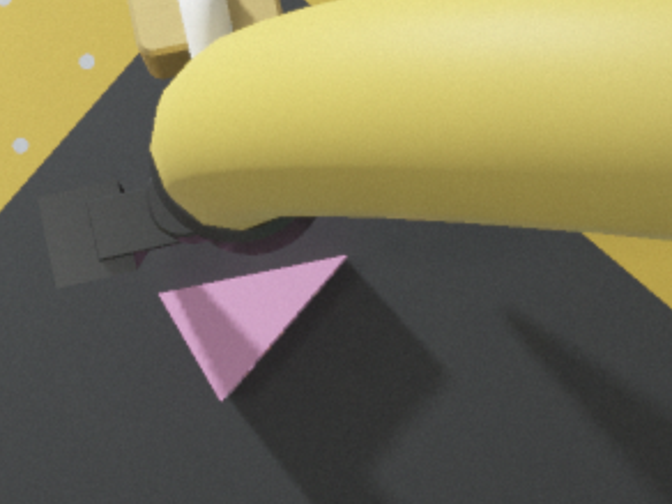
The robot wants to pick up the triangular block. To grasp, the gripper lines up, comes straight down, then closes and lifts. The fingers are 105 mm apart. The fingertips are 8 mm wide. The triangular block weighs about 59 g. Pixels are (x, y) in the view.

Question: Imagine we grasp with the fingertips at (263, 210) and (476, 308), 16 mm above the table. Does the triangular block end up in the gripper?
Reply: No.
